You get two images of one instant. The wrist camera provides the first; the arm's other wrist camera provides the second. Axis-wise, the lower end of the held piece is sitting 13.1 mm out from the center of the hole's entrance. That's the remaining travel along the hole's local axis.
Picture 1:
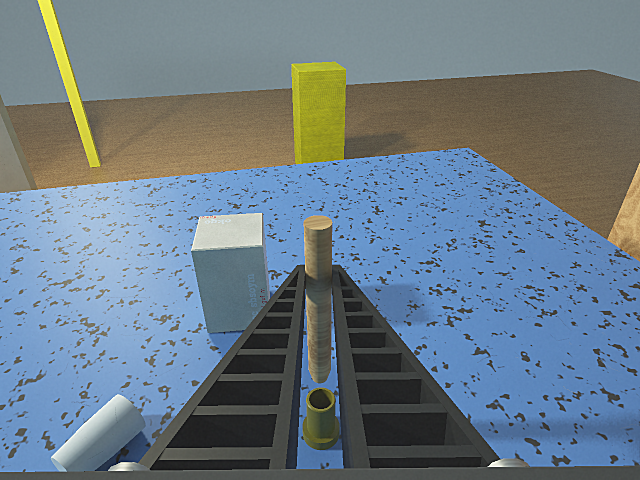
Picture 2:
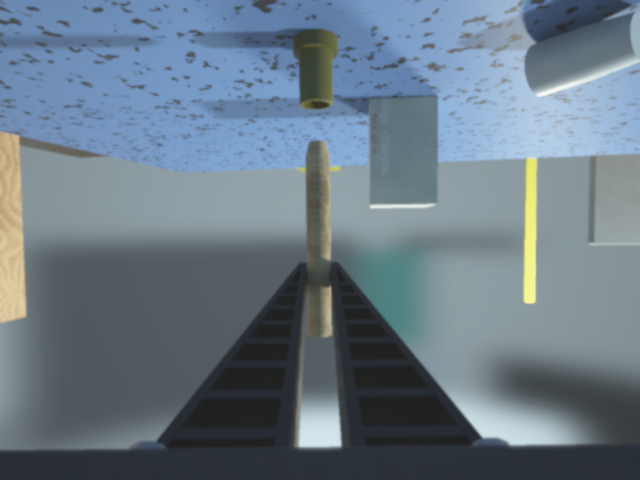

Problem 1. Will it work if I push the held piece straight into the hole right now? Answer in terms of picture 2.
Yes. It's lined up and straight, so slide it straight in.
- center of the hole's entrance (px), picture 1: (320, 398)
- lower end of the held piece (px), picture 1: (319, 377)
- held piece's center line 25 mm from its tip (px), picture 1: (319, 330)
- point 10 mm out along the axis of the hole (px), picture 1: (320, 382)
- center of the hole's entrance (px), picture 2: (316, 105)
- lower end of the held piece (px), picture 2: (317, 142)
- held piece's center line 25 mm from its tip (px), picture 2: (318, 211)
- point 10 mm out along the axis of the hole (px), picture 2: (316, 133)
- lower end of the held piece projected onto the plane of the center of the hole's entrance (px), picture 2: (316, 105)
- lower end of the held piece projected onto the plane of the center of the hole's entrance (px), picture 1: (320, 398)
